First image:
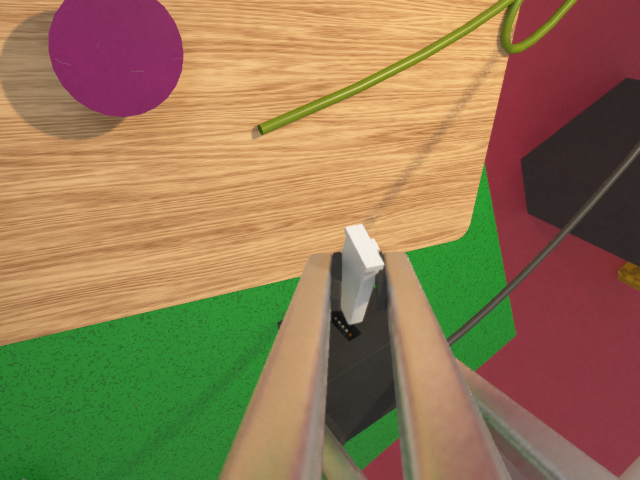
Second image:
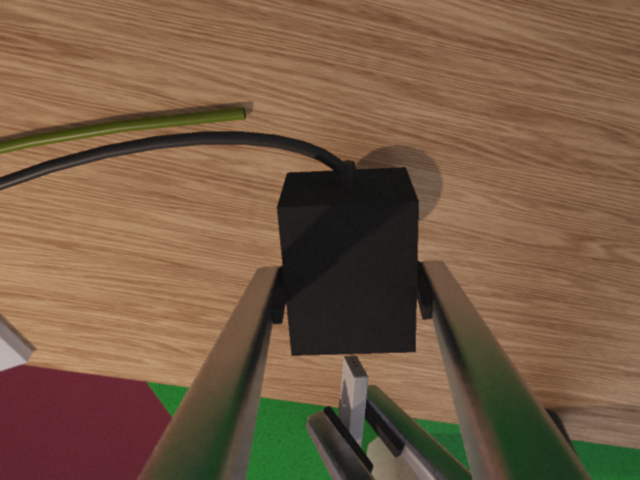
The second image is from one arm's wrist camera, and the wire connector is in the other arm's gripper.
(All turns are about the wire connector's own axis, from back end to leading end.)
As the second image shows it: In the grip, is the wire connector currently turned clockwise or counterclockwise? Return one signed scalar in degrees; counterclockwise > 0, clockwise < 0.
-22

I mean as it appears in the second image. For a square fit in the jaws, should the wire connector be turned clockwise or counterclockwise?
Counterclockwise

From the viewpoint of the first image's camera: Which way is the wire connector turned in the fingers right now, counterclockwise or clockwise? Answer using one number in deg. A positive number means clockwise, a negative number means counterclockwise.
-22
